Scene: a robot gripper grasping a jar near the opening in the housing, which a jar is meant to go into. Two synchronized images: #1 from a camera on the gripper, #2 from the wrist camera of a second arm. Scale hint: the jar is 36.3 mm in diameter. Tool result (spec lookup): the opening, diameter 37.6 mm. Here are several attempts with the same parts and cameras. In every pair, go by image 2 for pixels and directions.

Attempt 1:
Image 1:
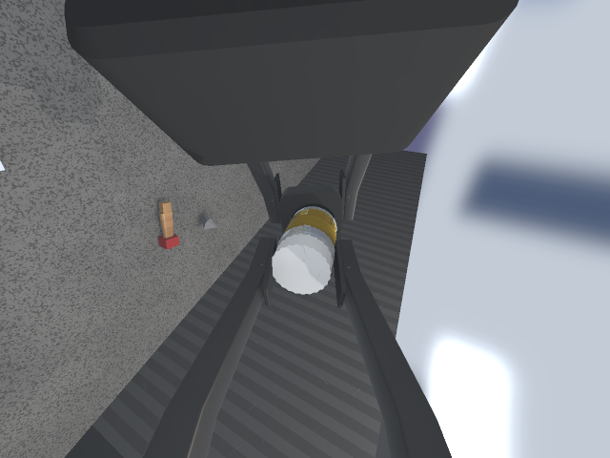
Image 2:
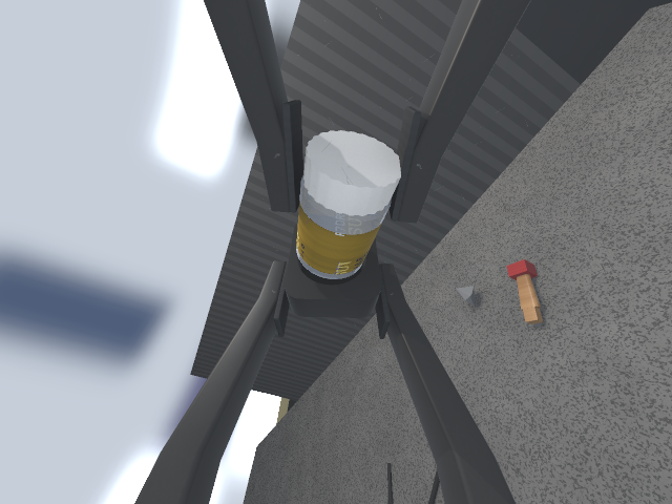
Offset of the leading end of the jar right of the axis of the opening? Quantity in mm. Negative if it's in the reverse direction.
-0.6
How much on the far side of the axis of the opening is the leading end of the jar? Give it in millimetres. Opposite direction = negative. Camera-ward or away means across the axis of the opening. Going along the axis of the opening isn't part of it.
-0.1

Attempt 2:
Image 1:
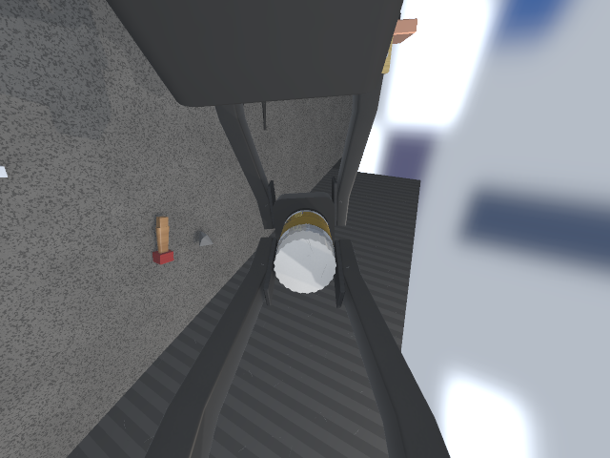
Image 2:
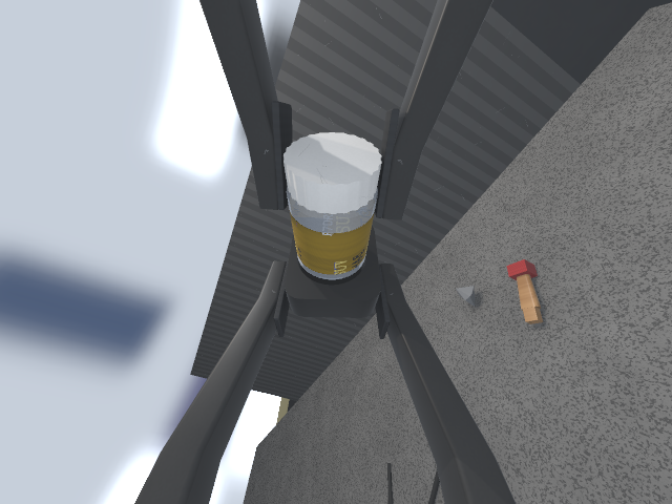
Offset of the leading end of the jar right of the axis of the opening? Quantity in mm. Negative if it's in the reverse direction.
0.0
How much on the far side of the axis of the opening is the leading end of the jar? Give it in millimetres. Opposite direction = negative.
0.0

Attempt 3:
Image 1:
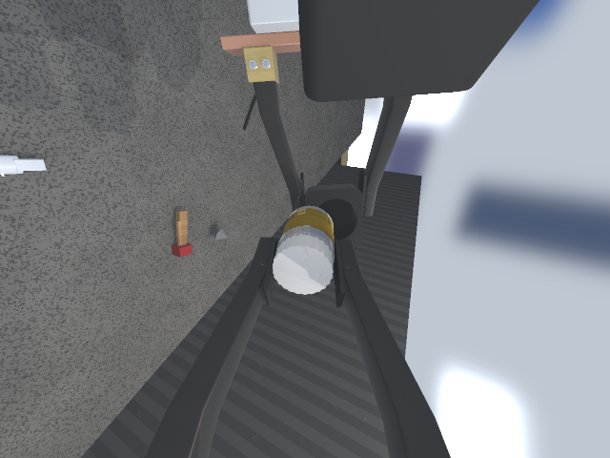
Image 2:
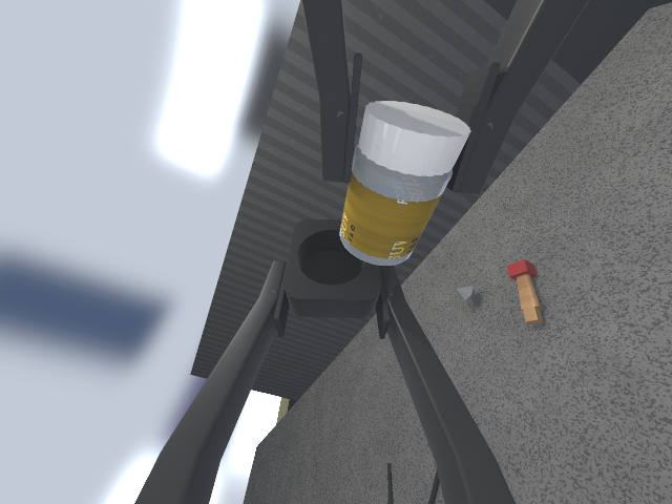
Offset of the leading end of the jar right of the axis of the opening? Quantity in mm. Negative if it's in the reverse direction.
+21.6

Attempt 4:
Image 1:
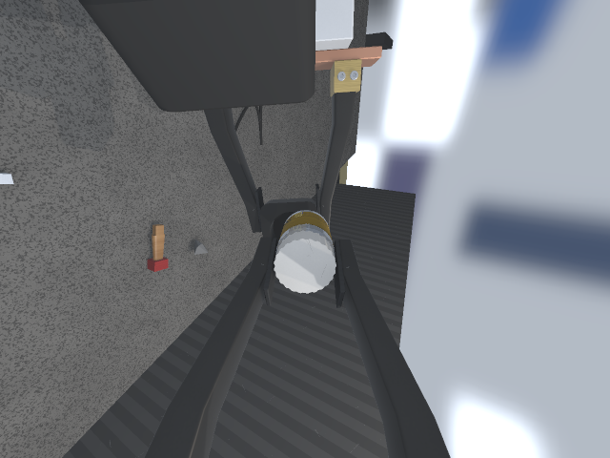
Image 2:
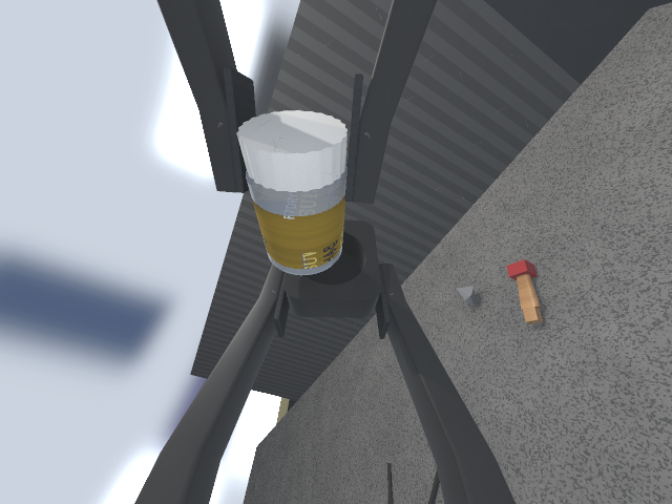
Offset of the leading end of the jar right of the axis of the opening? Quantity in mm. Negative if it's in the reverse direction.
-13.3
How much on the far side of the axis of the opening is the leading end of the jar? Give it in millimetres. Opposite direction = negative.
-3.3
